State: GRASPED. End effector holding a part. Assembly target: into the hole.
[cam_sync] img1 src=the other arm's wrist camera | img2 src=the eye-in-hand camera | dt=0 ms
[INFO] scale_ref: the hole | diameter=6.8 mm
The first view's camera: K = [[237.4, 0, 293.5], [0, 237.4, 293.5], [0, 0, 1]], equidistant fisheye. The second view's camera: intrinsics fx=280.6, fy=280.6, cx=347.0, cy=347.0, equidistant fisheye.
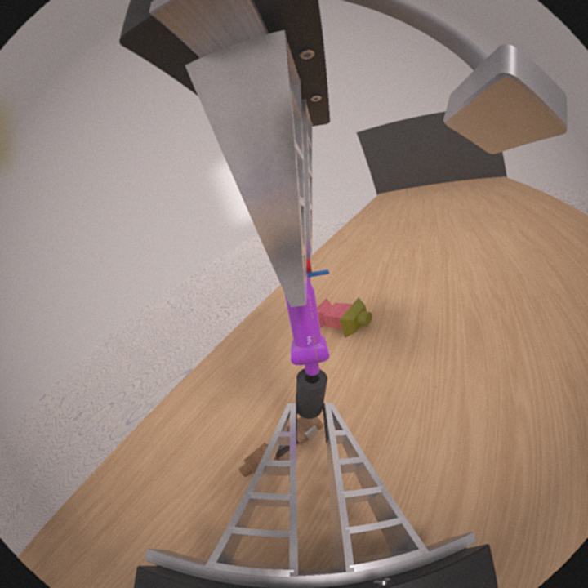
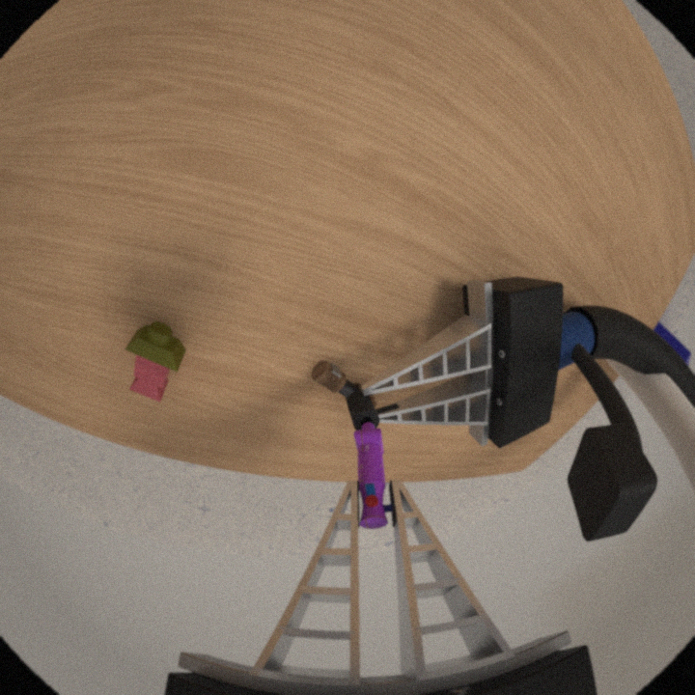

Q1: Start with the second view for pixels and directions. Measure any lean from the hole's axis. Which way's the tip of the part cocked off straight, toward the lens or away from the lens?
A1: Toward
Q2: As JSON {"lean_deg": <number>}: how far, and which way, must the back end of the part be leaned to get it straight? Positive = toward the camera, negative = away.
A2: {"lean_deg": 9}
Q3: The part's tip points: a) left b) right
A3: b
